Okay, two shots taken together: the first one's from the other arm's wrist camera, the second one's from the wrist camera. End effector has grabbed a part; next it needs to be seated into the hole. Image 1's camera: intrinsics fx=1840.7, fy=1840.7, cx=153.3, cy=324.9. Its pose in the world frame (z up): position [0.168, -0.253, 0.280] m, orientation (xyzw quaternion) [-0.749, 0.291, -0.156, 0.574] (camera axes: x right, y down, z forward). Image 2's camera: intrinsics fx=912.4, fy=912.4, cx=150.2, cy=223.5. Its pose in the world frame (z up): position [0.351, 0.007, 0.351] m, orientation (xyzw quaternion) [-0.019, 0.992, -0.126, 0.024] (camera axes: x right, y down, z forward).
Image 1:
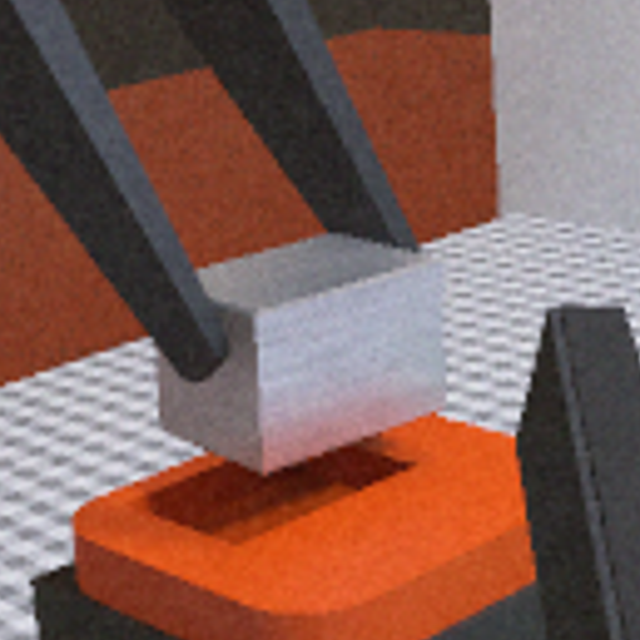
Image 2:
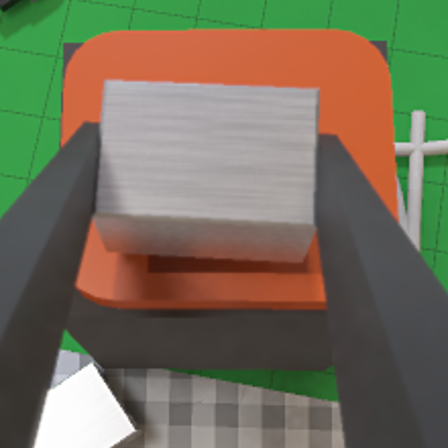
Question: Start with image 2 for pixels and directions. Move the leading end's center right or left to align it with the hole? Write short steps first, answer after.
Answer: Leading end at x=207, y=196, hole at x=242, y=210
Gap along the axis ≈ 8.2 mm
Pushed straight in, it lands at x=206, y=207
Its miss has a component of 36.4 px left
Scale that way ≈ 4.83 px/mm
Offset = 36.4 / 4.83 = 7.5 mm
=> right

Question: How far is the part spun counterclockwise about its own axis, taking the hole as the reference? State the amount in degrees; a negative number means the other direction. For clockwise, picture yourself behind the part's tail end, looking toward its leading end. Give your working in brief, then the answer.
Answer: Across its leading end, its midline runs from x=115, y=191 to x=300, y=200
Matched to the hole, that would run from x=115, y=196 to x=300, y=195
So it's rolled about 3° clockwise
=> -3
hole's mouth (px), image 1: x=271, y=484
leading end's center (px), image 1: x=304, y=422
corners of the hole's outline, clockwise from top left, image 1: x=123, y=503, x=301, y=430, x=417, y=465, x=236, y=546
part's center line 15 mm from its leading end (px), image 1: x=299, y=333
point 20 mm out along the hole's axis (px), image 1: x=260, y=365
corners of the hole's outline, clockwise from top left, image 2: x=149, y=149, x=335, y=149, x=340, y=273, x=147, y=272
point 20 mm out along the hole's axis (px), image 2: x=248, y=181
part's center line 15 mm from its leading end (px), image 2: x=207, y=171
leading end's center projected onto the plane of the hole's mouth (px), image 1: x=307, y=470
